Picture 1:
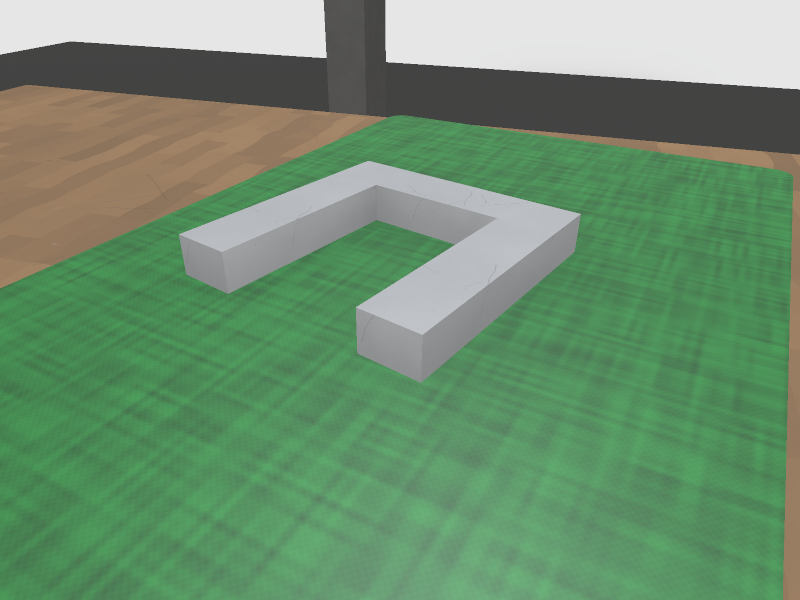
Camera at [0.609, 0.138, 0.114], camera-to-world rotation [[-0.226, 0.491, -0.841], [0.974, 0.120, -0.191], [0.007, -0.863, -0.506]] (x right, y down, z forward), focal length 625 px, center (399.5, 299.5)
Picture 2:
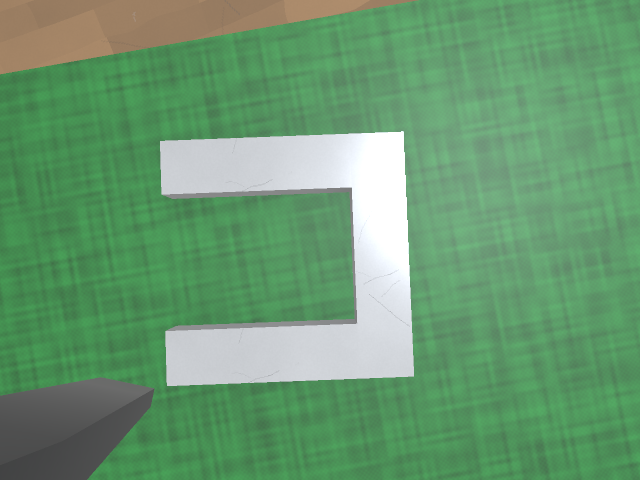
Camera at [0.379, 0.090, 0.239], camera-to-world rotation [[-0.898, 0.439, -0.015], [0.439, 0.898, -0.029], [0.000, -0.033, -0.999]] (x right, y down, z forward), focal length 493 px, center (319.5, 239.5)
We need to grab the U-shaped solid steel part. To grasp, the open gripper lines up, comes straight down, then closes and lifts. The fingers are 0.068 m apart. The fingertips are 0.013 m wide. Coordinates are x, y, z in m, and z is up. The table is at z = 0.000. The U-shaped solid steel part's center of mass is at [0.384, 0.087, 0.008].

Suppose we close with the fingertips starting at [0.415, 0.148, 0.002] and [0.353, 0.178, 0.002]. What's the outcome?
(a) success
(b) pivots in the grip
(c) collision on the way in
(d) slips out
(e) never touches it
e

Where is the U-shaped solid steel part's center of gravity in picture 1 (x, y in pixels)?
[402, 235]
